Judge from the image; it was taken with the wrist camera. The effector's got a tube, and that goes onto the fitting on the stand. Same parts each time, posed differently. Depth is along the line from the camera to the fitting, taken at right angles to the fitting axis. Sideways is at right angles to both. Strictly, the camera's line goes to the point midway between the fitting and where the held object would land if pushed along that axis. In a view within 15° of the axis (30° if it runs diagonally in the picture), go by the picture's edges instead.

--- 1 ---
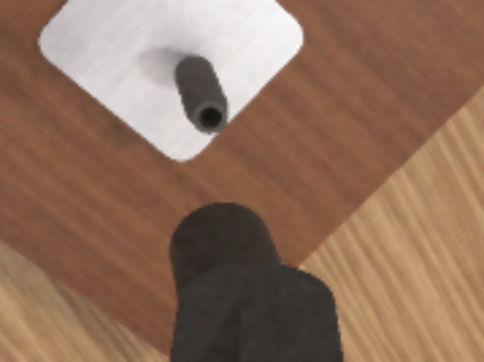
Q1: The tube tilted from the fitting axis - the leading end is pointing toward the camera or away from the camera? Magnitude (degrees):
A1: 0 degrees

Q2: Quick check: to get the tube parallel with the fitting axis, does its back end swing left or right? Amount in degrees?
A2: 0 degrees

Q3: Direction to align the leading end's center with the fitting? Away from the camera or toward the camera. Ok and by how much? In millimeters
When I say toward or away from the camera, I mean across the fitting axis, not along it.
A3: 1 mm toward
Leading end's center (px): (220, 247)

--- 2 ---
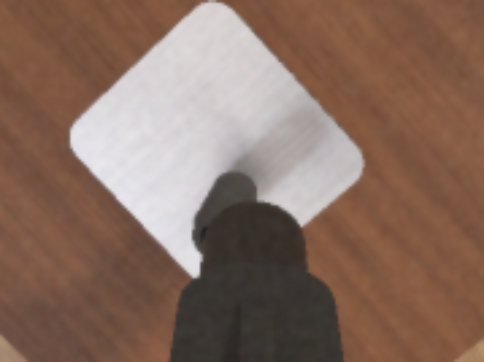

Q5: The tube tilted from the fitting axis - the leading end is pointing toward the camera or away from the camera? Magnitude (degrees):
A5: 6 degrees toward

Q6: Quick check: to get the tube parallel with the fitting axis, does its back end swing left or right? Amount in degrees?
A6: 9 degrees left

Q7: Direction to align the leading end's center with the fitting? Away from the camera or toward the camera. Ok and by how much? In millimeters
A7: 6 mm away
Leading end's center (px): (254, 245)

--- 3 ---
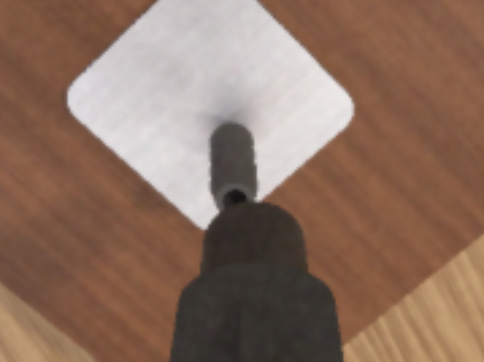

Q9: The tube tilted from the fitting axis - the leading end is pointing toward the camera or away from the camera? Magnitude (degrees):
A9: 0 degrees

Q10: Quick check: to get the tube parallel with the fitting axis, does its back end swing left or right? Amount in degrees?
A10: 3 degrees right

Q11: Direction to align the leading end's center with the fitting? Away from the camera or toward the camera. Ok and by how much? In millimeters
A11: 5 mm away
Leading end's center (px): (254, 245)

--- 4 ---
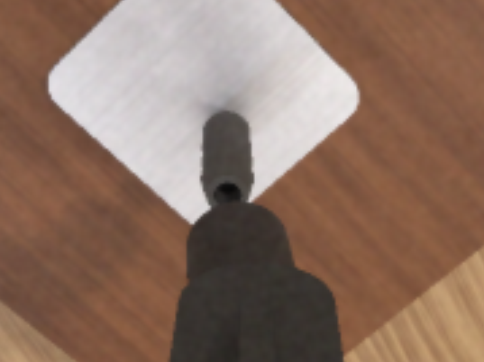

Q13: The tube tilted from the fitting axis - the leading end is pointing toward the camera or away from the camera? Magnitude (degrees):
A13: 0 degrees

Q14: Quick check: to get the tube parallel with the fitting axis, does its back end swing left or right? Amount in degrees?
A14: 3 degrees left

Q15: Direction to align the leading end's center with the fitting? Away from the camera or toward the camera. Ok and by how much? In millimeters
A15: 2 mm toward
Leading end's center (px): (237, 246)

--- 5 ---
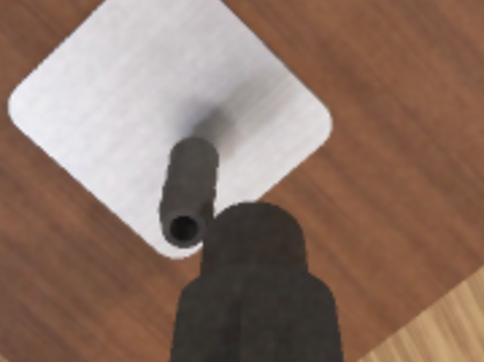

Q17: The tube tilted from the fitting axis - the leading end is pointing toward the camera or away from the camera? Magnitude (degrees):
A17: 0 degrees

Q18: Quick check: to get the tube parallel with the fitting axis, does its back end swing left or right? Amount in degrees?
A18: 0 degrees
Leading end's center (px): (254, 245)

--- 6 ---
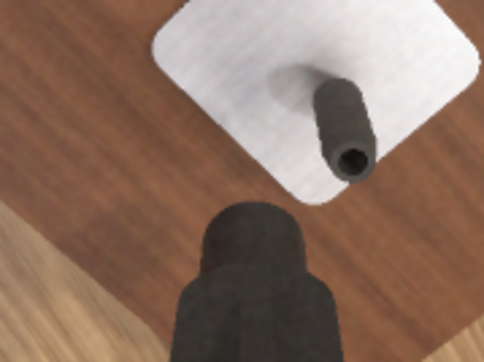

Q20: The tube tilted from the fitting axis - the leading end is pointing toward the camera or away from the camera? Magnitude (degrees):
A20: 0 degrees

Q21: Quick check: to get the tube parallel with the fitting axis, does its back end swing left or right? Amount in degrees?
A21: 0 degrees

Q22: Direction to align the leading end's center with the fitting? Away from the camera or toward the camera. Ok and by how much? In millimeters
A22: 8 mm toward
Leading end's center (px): (253, 245)

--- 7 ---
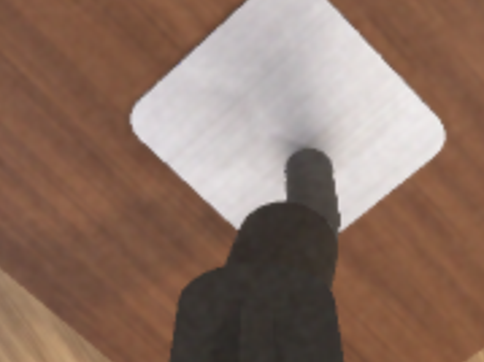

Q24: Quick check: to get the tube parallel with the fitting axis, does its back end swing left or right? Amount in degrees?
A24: 9 degrees right

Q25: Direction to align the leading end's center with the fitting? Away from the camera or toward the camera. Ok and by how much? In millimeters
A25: 3 mm away
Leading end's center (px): (287, 246)
